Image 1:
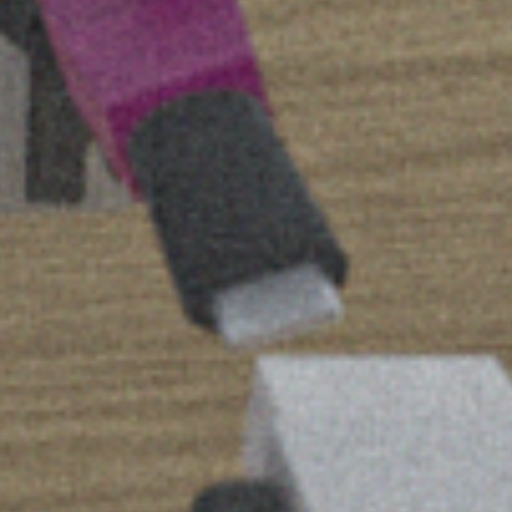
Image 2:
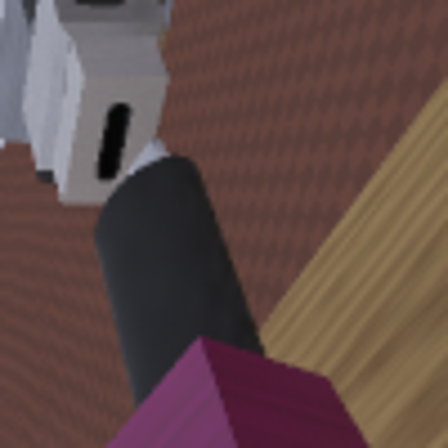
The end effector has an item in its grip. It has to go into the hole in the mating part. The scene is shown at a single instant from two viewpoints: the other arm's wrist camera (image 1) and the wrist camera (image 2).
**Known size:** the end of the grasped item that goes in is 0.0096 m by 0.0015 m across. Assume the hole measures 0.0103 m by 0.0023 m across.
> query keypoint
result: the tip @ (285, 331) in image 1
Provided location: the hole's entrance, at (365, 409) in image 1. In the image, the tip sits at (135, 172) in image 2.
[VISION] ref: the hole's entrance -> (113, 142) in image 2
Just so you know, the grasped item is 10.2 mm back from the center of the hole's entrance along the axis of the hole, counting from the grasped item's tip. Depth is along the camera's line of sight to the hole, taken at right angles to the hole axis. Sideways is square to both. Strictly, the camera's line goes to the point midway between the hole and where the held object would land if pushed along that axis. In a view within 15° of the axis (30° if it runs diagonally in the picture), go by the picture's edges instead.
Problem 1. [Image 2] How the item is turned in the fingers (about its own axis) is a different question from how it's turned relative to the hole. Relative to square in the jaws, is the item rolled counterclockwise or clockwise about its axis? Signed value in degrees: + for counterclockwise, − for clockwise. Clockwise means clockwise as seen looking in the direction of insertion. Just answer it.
-20
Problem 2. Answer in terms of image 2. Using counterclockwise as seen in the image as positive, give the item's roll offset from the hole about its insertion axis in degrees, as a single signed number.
-22
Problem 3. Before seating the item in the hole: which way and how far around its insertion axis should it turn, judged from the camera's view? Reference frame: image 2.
counterclockwise 22°
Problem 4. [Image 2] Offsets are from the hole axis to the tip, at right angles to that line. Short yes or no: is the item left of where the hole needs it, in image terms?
No
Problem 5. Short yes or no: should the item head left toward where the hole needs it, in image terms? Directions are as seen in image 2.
Yes
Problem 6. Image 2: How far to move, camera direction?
3.1 mm away from the camera.
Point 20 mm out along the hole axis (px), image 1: (293, 269)
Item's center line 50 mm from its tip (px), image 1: (168, 73)
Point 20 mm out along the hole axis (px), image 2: (148, 255)
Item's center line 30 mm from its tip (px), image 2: (194, 370)
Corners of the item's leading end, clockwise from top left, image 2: (151, 137), (164, 142), (118, 205), (107, 201)
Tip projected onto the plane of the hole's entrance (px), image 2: (117, 118)
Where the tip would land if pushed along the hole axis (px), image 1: (321, 408)
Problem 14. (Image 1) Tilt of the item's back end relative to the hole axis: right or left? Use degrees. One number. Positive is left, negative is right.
0
